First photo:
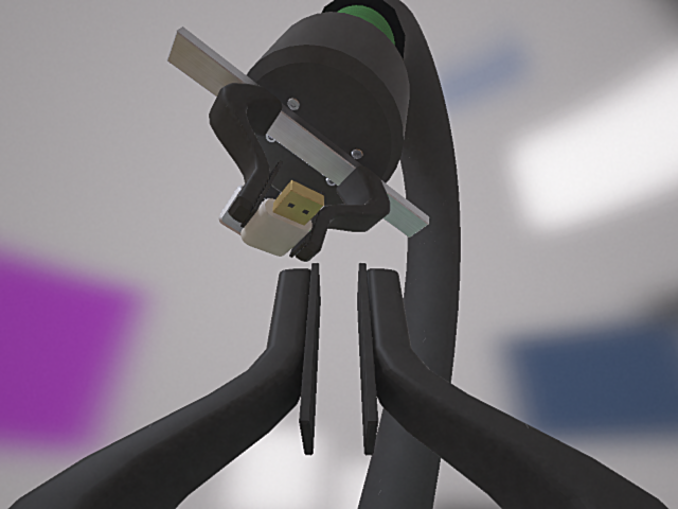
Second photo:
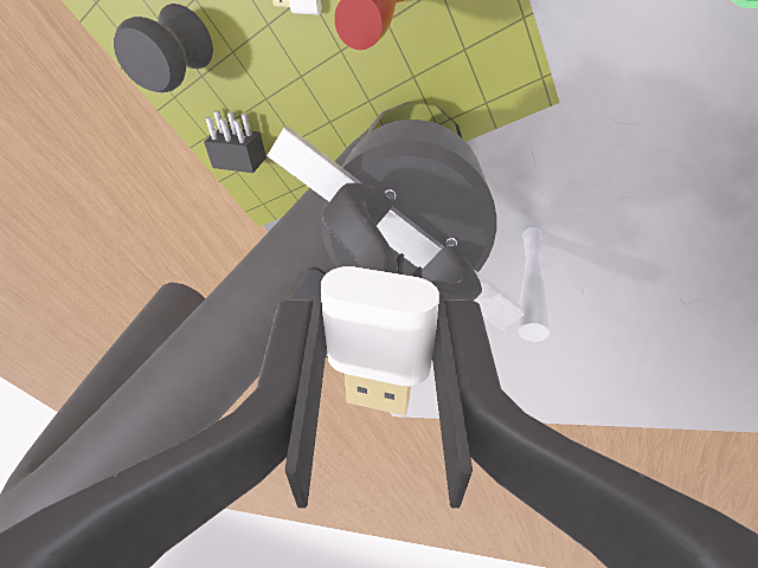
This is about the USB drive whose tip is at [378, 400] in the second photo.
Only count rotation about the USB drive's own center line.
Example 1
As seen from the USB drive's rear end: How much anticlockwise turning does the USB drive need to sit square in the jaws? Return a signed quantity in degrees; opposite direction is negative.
14.2
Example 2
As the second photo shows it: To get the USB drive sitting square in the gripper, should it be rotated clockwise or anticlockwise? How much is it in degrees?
anticlockwise, 14.2 degrees
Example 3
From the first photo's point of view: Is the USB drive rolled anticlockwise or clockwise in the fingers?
anticlockwise
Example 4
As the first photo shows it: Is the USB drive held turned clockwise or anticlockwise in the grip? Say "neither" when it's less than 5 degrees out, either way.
anticlockwise
